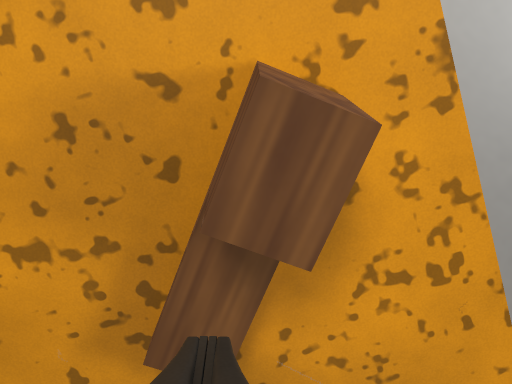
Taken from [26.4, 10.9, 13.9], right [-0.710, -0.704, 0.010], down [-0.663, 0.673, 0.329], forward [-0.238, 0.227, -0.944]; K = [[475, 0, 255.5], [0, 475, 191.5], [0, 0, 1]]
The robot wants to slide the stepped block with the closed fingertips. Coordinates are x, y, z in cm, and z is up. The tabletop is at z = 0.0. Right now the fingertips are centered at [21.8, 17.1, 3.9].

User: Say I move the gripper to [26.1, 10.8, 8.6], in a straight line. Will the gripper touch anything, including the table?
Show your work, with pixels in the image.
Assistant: Path of the gripper's tip: [208, 352] to [278, 45]
Height above the table: 3.9 cm to 8.6 cm
Nothing is in the way.
Answer: No

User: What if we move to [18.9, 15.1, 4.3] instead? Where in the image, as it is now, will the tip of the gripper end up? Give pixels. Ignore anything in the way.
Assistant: [347, 381]
